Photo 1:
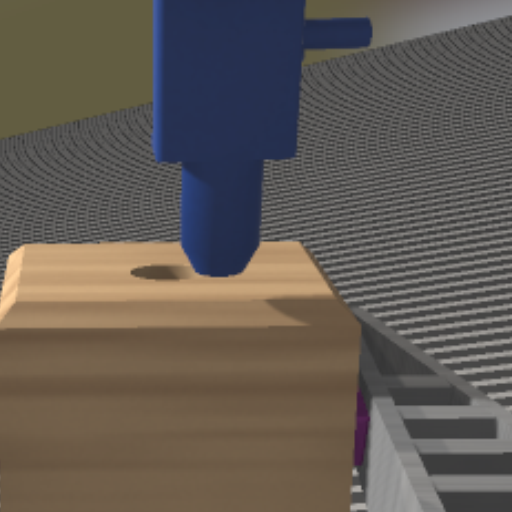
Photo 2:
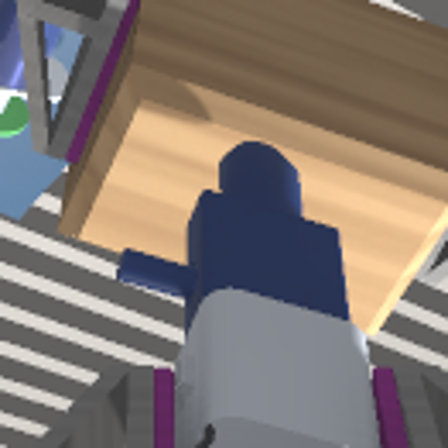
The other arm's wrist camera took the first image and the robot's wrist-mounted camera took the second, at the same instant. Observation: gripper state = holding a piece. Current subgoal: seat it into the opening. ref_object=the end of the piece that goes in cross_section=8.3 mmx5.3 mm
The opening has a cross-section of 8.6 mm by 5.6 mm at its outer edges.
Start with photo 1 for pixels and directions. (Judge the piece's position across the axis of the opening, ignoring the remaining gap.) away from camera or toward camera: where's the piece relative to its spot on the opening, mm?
toward camera, 9 mm
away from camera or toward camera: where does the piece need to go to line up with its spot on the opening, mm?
away from camera, 9 mm
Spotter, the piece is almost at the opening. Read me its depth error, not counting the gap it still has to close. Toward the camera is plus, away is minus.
+9 mm
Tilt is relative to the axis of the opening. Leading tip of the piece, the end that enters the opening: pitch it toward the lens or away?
Toward the lens
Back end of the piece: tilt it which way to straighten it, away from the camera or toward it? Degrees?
Away from the camera, 8°
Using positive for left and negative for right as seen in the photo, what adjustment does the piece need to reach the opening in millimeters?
+6 mm
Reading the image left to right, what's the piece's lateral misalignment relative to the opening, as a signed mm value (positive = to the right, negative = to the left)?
+6 mm
